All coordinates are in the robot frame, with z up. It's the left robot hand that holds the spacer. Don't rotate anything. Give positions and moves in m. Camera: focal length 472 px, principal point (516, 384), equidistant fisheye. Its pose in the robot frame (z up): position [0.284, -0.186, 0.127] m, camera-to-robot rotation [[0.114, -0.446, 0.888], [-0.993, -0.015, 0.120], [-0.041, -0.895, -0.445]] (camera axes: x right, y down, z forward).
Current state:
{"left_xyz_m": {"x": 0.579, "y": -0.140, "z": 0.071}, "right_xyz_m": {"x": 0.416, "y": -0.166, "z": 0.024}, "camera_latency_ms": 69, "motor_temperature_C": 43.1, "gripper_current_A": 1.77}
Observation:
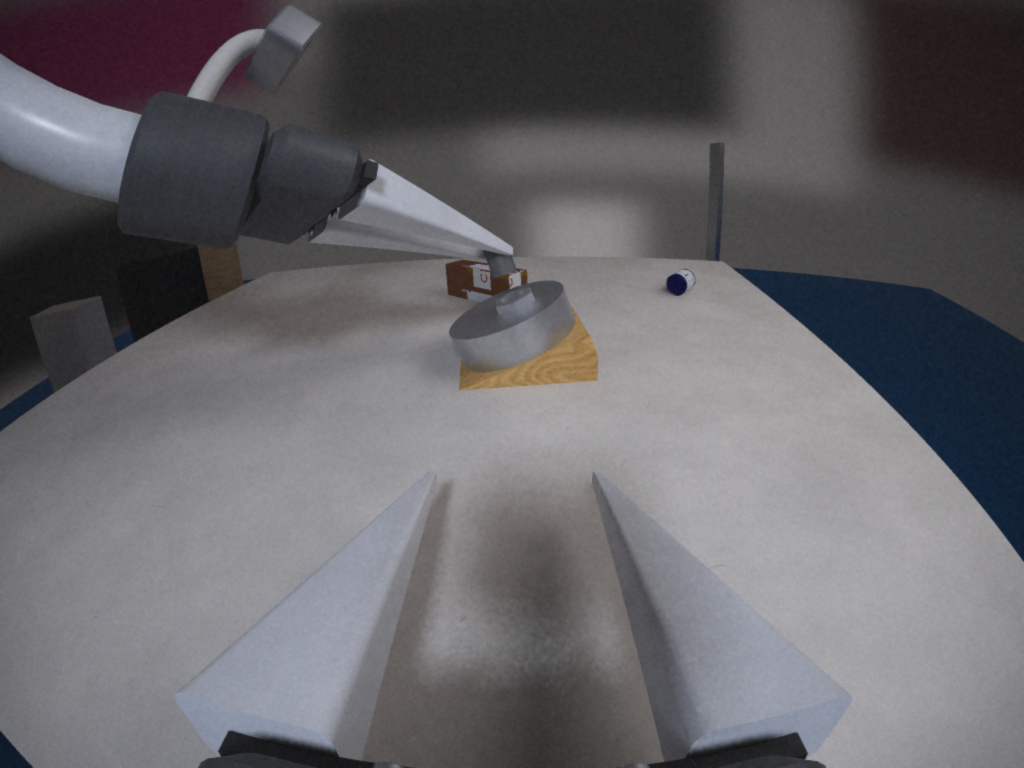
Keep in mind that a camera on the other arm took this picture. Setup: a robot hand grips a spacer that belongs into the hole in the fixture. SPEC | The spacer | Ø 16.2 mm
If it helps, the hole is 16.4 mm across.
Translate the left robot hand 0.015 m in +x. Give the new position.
{"x": 0.594, "y": -0.140, "z": 0.071}
